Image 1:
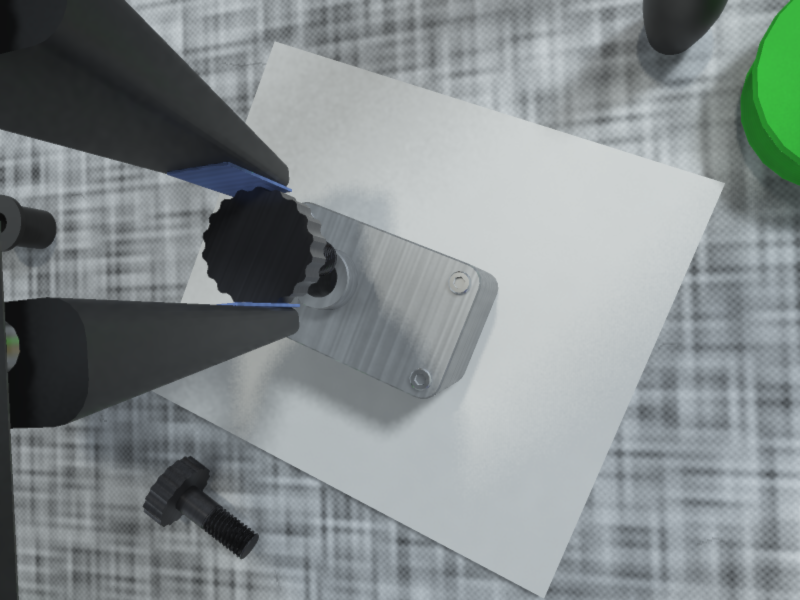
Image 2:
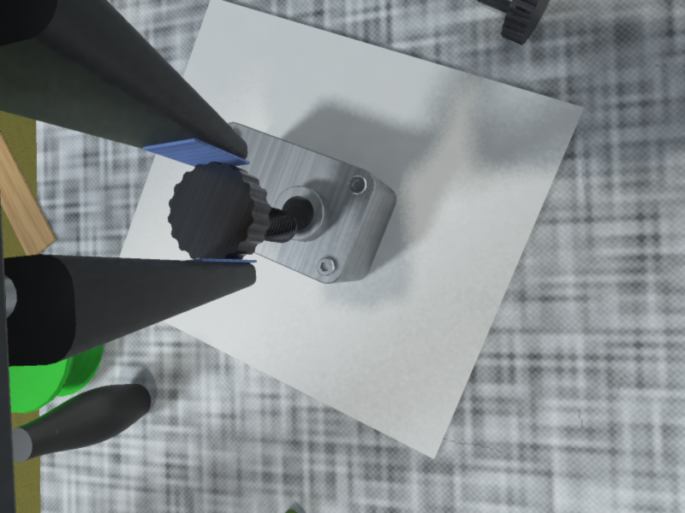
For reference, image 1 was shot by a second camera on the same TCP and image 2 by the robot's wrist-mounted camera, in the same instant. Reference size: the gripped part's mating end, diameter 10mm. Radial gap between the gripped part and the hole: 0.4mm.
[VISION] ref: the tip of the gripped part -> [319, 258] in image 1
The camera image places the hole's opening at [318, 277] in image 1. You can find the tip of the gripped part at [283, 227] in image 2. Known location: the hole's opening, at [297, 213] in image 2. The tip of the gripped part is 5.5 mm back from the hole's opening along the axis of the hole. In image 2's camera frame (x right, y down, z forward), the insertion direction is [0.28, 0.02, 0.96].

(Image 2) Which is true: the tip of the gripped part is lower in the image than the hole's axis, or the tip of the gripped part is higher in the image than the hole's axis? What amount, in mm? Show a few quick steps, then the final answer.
Tip at [283, 227], hole at [297, 213]
Gap along the axis ≈ 5.5 mm
Pushed straight in, it lands at [289, 228]
Its miss has a component of 16.7 px toward the bottom of the picture
Scale that way ≈ 3.21 px/mm
Offset = 16.7 / 3.21 = 5.2 mm
=> Lower, 5.2 mm

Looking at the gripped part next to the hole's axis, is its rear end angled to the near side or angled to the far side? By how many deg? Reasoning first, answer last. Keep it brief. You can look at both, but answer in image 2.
If it were straight, the gripped part would be seen about 23° from end-on
It's seen about 27° from end-on
Its rear end leans 27 - 23 = 4° to the far side, so its tip points to the near side
=> Far side, 4°

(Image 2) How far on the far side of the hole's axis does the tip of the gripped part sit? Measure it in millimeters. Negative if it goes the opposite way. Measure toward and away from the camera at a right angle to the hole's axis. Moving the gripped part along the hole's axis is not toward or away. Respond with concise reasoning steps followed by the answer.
Image 2: tip at [283, 227], hole at [297, 213]
Image 1: tip at [319, 258], hole at [318, 277]
Let g be the gap along the axis, d the offset away from image 2's camera, and s the offset downward in image 2
s ≈ 5.2 mm
In image 2 it looks 3.1 mm out along the axis: 0.37 g + 0.93 d - 0.04 s = 3.1
In image 1 it looks 0.5 mm out along the axis: 0.4 g - 0.91 d - 0.09 s = 0.5
Solving: g = 5.5 mm, d = 1.4 mm
=> +1.4
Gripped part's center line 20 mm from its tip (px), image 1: [290, 253]
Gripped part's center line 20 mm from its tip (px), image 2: [248, 219]
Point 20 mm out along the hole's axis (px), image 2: [271, 205]
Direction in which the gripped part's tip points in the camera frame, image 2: [0.35, 0.04, 0.94]
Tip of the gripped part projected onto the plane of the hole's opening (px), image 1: [327, 260]

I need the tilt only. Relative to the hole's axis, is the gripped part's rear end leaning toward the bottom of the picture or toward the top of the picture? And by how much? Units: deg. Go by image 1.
Down, 1°
